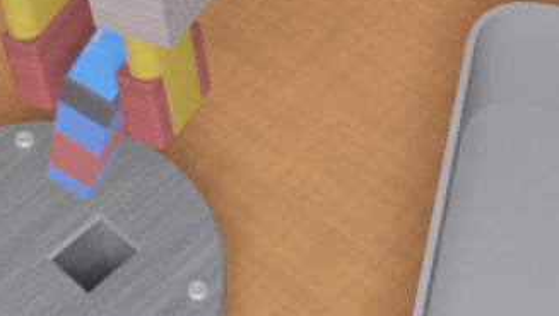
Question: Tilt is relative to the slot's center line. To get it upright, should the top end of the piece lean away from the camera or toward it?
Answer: away
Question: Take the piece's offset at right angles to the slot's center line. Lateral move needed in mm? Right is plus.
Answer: -1.3 mm
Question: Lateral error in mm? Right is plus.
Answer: 1.3 mm
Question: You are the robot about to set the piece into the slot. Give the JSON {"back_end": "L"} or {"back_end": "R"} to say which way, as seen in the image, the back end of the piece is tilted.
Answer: {"back_end": "R"}
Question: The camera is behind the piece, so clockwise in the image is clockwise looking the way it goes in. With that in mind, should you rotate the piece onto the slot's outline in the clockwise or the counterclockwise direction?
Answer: Rotate it in the clockwise direction.
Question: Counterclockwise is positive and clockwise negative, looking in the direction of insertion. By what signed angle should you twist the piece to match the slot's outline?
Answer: -16°
